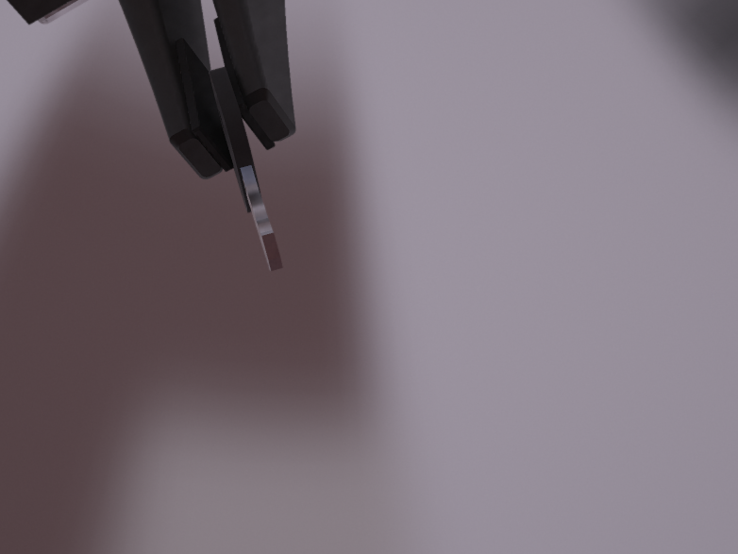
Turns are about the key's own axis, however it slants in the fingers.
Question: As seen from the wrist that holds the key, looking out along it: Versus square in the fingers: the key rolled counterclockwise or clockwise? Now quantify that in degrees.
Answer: counterclockwise, 19 degrees
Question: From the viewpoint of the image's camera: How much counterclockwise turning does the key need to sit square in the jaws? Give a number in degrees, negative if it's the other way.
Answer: 19
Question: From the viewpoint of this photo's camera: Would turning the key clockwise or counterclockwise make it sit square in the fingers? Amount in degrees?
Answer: counterclockwise, 19 degrees
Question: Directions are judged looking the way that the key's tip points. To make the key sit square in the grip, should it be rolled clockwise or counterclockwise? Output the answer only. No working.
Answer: clockwise
